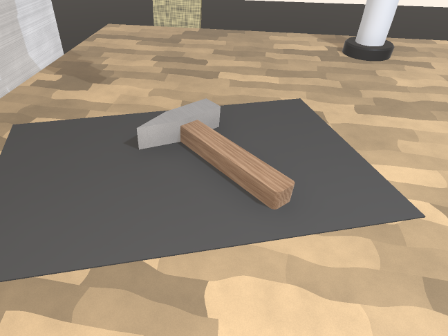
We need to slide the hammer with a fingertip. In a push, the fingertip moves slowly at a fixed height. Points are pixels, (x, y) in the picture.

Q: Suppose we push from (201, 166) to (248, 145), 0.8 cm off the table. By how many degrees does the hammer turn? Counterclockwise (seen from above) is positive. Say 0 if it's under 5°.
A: 41
